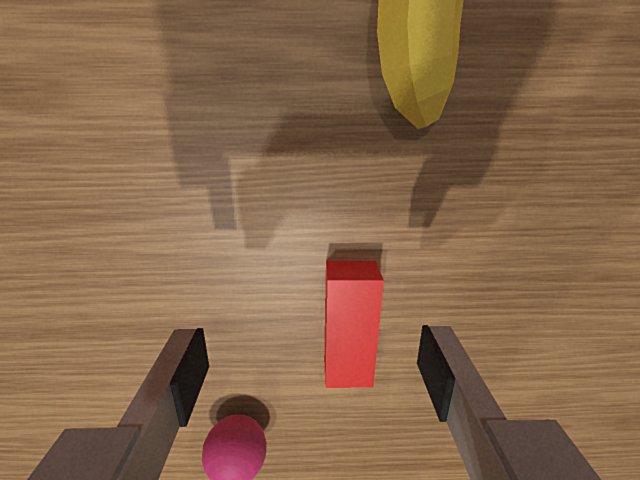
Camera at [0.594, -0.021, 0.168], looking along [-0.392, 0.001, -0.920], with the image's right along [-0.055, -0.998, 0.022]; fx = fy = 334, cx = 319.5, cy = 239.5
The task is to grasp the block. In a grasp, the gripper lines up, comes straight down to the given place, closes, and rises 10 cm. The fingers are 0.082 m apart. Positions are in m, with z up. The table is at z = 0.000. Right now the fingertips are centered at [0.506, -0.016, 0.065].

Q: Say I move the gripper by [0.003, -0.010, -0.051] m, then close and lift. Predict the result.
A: It's held firmly, and lifts cleanly.

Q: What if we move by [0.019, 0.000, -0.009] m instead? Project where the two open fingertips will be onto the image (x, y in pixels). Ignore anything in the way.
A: [204, 291] and [414, 289]
